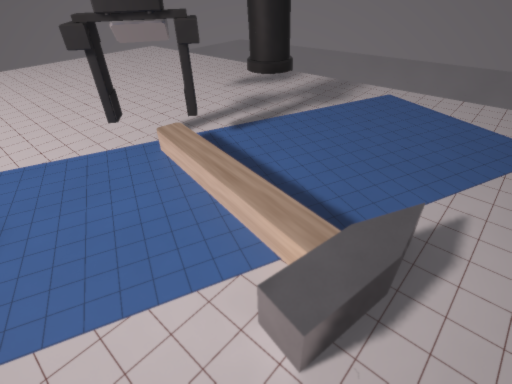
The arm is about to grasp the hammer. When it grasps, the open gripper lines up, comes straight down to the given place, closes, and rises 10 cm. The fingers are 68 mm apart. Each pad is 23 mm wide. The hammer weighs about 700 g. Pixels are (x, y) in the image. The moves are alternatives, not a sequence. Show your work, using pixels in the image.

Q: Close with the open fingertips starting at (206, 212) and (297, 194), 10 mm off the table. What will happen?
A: Way in: clear.
The fingers overlap it by 12 mm from their tips.
Width at the pads: 36 mm
Once gripped, the pads press on it about 10° from head-on.
Weight: about 700 g
Center of mass: (326, 260), 71 mm horizontally from the middle of where it's gripped
That's more twist than the pads can resist.
Answer: It swings in the fingers, since they grip too far from its center of mass.

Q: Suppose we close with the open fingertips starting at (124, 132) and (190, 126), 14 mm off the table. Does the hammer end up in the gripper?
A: Way in: clear.
The fingers overlap it by 9 mm from their tips.
They only catch its edge, so the first finger pushes it aside.
Answer: No.
